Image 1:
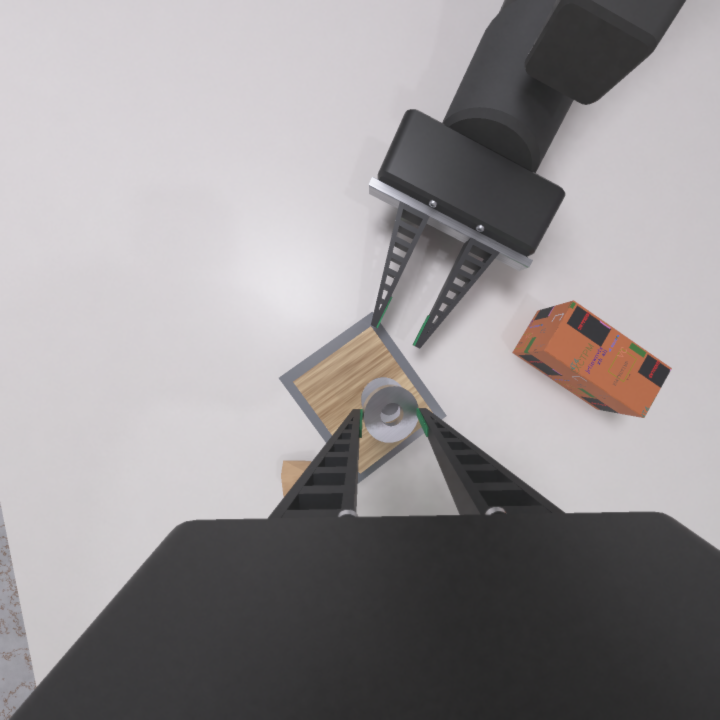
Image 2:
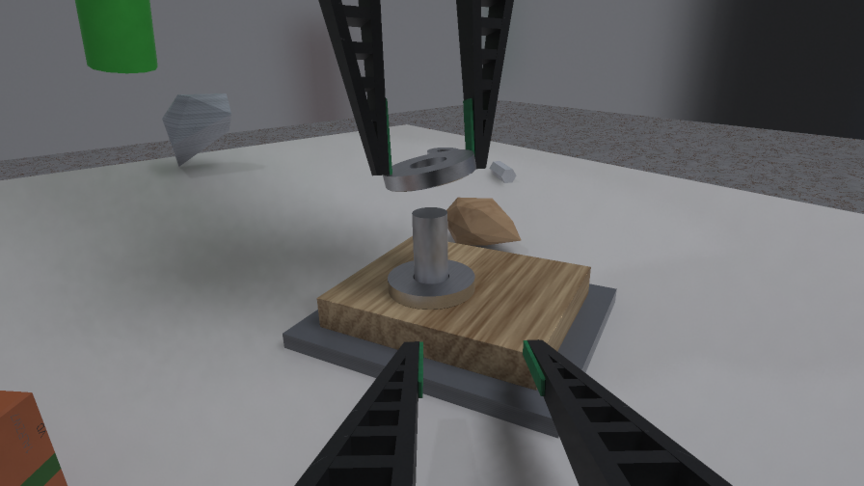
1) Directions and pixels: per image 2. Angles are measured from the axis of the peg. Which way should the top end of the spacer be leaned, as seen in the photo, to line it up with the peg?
Right
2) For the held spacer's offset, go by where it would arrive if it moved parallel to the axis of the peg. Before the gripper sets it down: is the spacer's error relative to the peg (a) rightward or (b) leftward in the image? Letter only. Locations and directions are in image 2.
a
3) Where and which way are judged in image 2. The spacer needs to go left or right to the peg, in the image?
Left
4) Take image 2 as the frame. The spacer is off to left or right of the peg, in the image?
Right
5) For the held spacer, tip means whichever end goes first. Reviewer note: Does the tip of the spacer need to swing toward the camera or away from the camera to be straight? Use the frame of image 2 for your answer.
The tip needs to swing 2° away from the camera.
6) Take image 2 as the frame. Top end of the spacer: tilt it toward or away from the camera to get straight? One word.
toward
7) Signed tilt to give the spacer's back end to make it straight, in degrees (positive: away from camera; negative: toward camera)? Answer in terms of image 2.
-2°
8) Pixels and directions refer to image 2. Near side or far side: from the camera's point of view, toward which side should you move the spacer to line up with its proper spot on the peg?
Near side
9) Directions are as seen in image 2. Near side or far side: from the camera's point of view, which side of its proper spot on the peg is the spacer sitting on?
Far side
